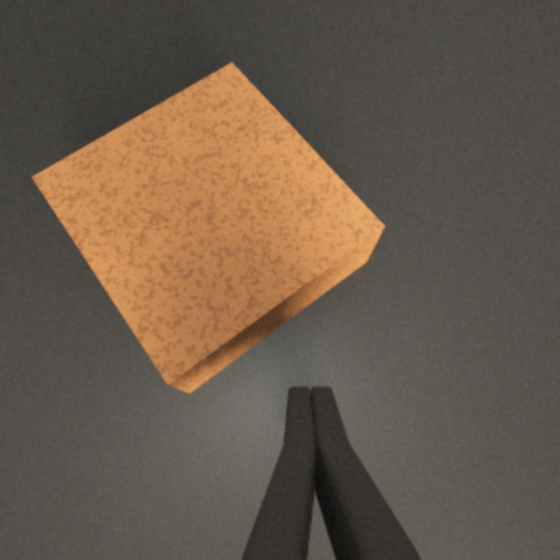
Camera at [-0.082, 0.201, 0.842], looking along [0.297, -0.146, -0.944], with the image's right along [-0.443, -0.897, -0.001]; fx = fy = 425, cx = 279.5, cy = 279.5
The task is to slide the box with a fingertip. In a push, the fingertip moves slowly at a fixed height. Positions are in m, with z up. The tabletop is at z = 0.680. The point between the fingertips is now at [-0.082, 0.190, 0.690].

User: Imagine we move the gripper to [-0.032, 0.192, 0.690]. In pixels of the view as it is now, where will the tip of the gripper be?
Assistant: [242, 290]

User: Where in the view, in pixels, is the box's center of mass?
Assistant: [211, 222]

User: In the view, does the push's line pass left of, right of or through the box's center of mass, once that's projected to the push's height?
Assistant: Through it

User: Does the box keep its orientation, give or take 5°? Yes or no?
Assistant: Yes

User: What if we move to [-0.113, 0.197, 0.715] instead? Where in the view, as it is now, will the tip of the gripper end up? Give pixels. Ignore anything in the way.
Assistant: [348, 535]

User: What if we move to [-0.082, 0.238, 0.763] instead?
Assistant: [77, 534]
